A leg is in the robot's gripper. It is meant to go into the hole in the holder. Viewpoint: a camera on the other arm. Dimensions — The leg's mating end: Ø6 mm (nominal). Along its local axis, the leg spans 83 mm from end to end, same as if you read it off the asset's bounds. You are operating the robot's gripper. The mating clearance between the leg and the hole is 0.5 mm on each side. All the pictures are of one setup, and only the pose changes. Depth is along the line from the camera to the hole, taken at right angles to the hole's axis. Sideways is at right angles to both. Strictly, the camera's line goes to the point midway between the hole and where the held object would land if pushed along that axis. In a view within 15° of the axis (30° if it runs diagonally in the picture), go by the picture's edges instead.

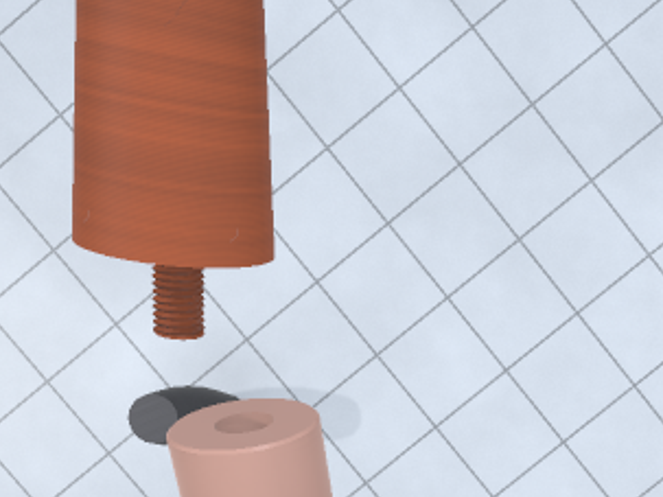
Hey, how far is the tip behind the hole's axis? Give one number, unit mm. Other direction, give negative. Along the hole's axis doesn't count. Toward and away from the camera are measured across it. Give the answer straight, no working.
9
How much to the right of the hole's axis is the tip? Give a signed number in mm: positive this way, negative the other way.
-5
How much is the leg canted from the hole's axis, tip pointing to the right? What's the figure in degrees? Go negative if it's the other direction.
-10
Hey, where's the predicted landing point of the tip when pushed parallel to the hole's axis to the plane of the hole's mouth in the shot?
[195, 405]

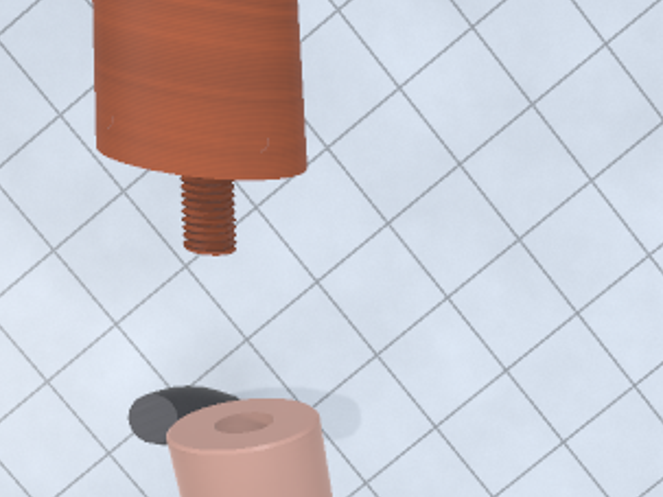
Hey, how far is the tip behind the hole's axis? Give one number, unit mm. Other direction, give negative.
6
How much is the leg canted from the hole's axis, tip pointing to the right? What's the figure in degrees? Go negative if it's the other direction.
-8
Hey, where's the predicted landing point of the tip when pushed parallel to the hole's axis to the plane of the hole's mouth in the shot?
[241, 406]

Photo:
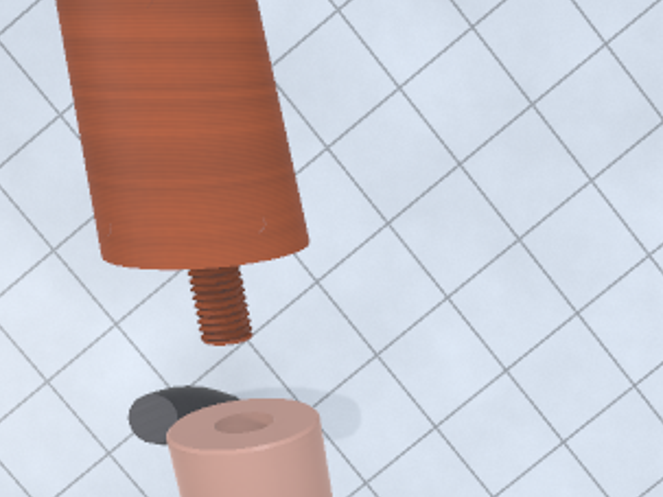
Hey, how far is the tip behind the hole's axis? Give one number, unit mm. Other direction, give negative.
0
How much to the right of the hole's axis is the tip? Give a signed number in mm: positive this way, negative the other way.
0
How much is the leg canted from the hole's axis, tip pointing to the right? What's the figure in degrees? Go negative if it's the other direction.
0
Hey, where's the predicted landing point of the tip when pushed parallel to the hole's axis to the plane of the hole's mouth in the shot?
[244, 422]
